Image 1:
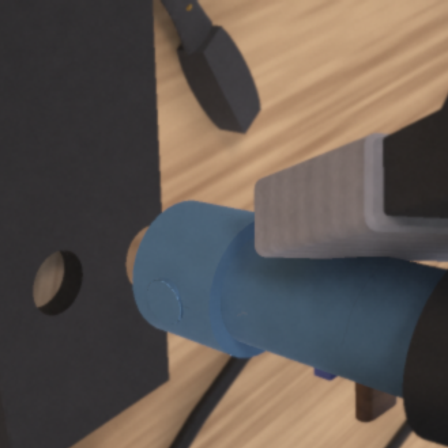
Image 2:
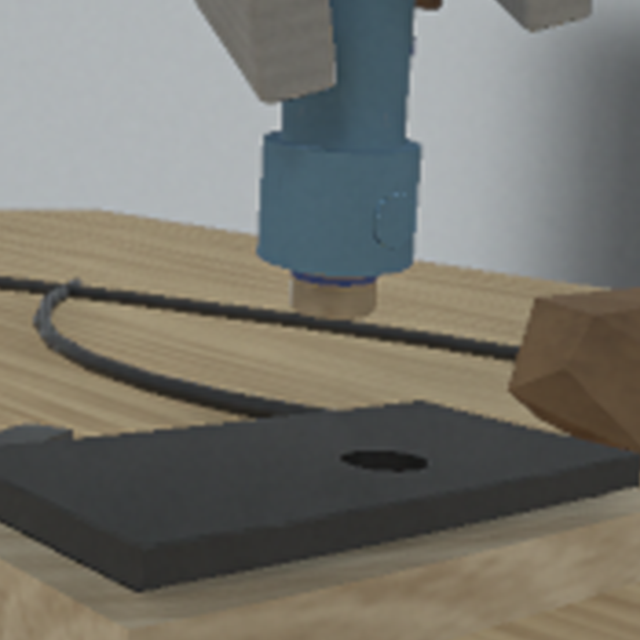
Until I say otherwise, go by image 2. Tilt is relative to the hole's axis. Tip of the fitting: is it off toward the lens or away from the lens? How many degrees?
Away from the lens, 8°

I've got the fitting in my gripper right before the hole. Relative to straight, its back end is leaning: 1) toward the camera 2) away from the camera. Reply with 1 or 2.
1

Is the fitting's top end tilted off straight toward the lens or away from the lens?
Toward the lens, 8 degrees.

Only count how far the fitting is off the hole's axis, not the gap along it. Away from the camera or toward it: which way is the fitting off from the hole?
toward

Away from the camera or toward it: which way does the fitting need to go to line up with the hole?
away

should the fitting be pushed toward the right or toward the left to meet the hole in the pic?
toward the right

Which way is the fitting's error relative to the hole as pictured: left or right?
Left

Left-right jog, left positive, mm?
-7.6 mm
